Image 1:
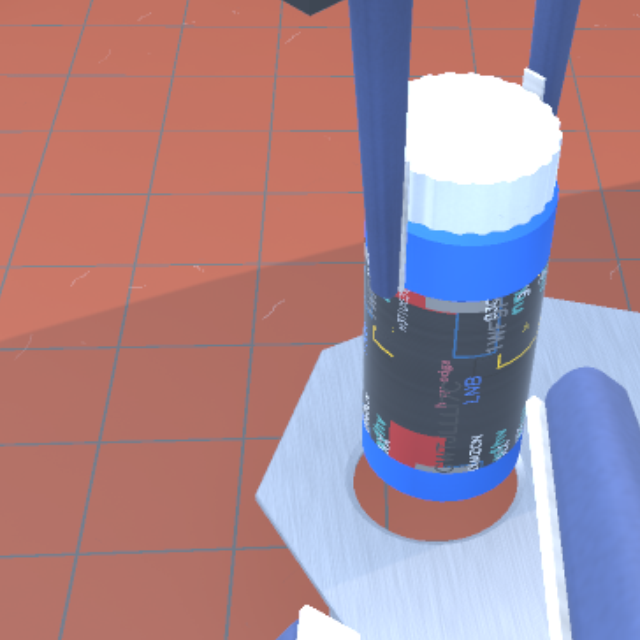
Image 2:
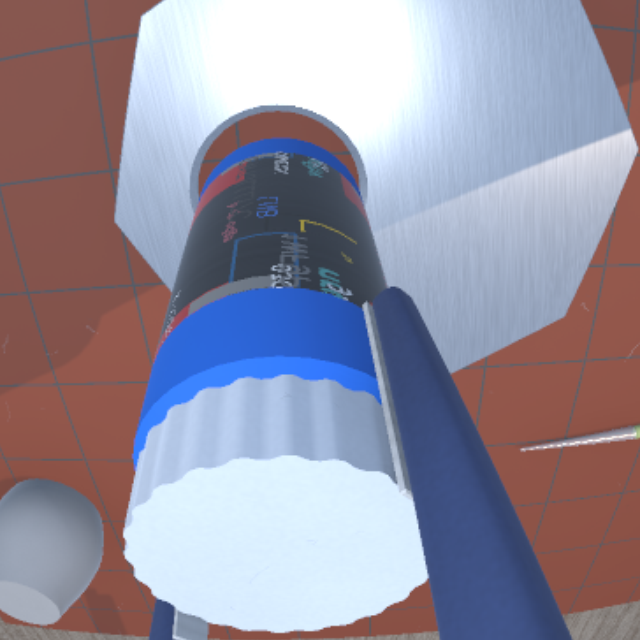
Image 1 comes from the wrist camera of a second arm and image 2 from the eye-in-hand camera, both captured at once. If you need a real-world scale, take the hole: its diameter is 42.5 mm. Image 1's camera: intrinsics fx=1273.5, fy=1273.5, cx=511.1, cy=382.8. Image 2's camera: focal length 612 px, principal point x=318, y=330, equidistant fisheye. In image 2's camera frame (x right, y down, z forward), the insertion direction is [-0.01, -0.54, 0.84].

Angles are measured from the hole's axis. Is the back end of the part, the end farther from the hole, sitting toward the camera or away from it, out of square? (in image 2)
Away from it

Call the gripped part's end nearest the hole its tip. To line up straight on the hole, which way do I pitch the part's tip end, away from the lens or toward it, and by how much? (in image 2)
Away from the lens, 3°

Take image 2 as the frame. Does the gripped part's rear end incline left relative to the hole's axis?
no

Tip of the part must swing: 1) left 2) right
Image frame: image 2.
2
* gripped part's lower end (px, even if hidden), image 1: x=441, y=444
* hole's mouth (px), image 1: x=435, y=474
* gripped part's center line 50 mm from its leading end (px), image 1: x=453, y=297
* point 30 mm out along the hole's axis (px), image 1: x=437, y=390
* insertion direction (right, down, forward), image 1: [-0.05, 0.72, 0.69]
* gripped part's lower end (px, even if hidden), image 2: x=280, y=213
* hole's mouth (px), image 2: x=277, y=191
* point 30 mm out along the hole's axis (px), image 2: x=271, y=238
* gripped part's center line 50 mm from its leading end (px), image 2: x=280, y=334
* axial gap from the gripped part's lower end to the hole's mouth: 12.3 mm
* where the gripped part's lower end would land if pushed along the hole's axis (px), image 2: x=282, y=195
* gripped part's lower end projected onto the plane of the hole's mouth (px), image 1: x=440, y=477

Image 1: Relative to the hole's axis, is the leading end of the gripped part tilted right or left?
left

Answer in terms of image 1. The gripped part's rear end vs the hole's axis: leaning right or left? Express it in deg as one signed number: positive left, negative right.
-2
